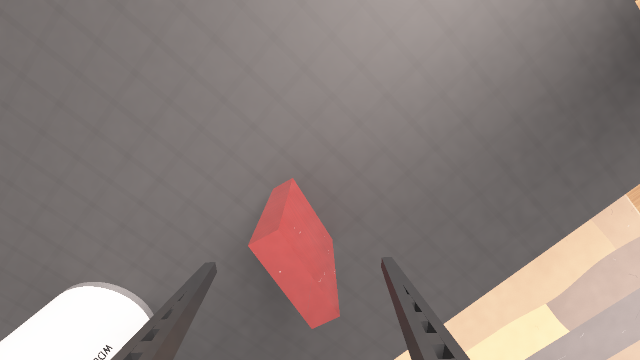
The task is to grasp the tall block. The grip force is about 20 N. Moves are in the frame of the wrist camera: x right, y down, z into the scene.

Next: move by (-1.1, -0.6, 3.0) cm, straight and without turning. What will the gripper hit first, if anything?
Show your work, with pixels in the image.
Path of the gripper's tip: (298, 264) to (282, 235)
Height above the table: 6.3 cm to 3.2 cm
Nothing is in the way.
Answer: Nothing

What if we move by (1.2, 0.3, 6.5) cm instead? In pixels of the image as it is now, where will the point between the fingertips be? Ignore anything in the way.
(325, 237)

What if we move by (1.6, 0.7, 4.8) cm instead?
(332, 251)

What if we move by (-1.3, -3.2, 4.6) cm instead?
(283, 186)
